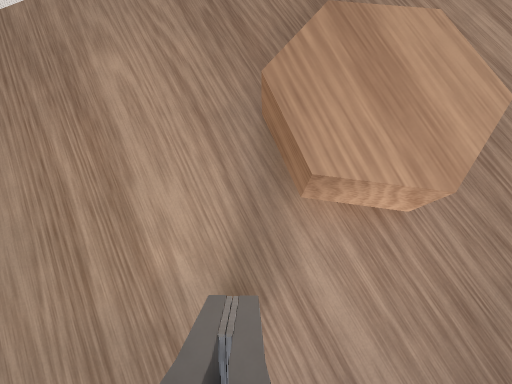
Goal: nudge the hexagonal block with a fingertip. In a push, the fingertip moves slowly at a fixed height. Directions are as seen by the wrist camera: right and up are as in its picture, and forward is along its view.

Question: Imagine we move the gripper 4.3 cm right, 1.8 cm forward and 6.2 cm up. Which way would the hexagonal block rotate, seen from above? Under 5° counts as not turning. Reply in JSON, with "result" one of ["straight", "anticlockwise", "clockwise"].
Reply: {"result": "straight"}

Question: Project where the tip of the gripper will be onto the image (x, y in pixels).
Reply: (345, 143)

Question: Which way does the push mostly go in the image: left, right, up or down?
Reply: up

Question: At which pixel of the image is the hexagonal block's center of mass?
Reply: (368, 106)

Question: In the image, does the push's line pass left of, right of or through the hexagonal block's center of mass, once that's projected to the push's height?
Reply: Through it
